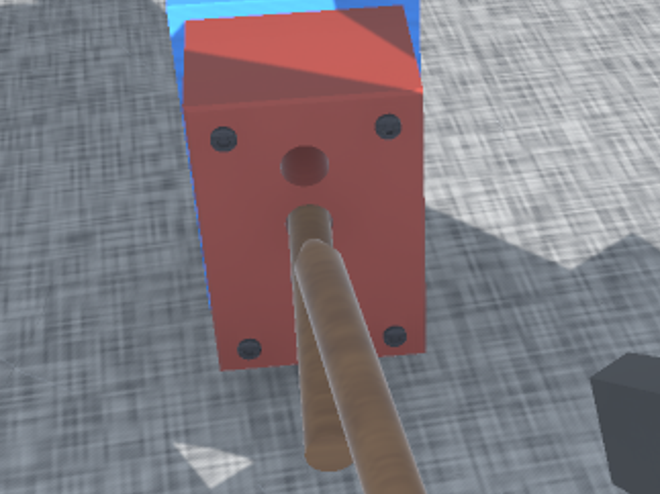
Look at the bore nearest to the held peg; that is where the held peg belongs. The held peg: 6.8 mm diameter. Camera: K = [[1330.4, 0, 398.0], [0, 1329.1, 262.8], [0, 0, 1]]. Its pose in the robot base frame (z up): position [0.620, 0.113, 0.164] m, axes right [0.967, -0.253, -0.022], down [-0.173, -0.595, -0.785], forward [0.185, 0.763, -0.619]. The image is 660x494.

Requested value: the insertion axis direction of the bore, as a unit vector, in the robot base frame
[0.15, 0.99, 0.00]

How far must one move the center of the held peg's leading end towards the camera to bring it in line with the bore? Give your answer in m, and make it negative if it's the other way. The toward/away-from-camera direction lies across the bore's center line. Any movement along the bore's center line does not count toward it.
-0.0013

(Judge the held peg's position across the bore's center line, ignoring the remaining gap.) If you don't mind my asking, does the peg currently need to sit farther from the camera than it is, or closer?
farther

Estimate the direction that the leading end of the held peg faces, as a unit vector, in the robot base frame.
[0.01, 1.00, 0.00]

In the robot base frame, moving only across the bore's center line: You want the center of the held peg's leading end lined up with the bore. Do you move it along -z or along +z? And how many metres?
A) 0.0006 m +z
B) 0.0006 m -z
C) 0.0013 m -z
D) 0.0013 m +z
C

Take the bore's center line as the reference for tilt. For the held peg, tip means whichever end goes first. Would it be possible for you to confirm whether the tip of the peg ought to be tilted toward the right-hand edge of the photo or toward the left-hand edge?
It ought to be tilted toward the right-hand edge.

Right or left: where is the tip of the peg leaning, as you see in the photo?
left

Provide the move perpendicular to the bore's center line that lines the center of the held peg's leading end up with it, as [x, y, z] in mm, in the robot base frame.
[0.0, 0.0, -1.3]
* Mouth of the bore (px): (304, 166)
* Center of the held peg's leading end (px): (312, 248)
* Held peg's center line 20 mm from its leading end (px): (343, 339)
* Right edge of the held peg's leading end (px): (324, 245)
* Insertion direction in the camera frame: [-0.11, -0.61, 0.78]
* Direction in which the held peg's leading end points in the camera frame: [-0.24, -0.59, 0.77]
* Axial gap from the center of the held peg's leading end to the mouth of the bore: 0.0225 m
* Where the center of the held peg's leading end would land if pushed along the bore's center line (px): (304, 159)
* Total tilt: 8 degrees
